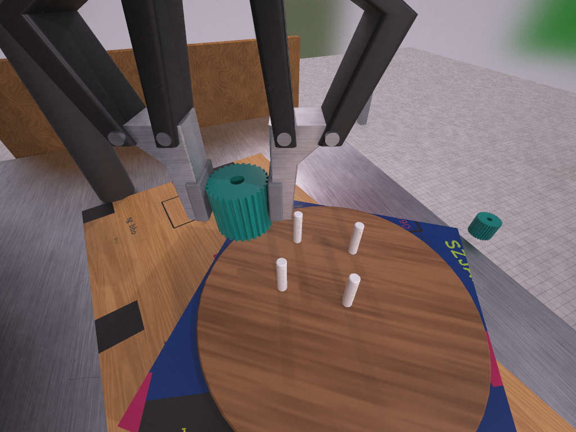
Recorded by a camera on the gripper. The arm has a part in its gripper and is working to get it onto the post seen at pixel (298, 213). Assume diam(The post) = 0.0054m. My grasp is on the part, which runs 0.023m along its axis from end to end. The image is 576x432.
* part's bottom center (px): [245, 220]
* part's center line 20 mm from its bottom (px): [238, 185]
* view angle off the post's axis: 47°
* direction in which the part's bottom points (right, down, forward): [0.03, 0.72, 0.69]
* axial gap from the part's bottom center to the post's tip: 22 mm
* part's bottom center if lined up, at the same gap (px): [299, 184]
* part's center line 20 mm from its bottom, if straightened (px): [239, 185]
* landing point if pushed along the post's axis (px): [250, 250]
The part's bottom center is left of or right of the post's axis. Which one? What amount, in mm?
left, 27 mm
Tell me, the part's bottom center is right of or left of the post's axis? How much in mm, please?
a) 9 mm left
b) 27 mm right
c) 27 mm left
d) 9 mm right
c
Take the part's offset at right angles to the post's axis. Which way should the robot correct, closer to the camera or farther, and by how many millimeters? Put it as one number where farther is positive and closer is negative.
+26 mm
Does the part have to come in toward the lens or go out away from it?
out
